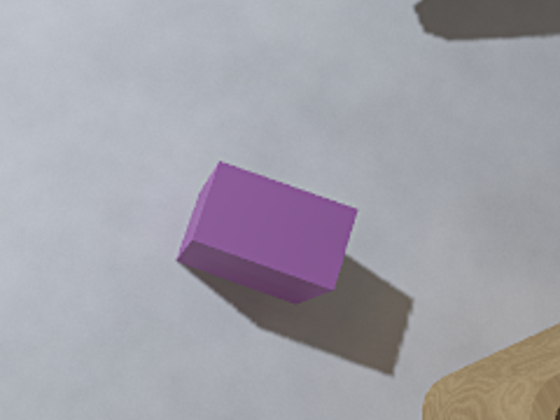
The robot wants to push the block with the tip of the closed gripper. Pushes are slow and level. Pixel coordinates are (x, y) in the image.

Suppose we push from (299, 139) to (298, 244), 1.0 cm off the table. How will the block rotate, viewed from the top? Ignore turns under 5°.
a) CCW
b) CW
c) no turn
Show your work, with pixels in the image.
In the image, it goes mostly down.
The center of mass is at (260, 237). Projected to the push's height, it's at (251, 243).
The push's line passes right of the center of mass.
Pushing down, right of the center of mass, turns it clockwise.
Answer: b
